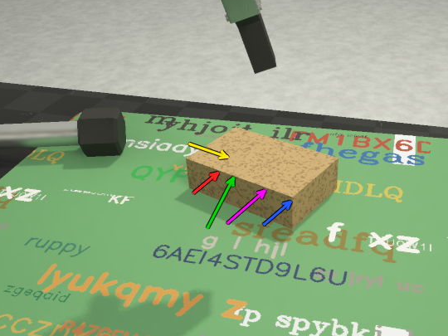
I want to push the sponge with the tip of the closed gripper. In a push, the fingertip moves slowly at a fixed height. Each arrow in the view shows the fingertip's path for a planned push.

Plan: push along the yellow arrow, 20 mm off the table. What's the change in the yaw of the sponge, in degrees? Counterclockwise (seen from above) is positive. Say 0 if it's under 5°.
0
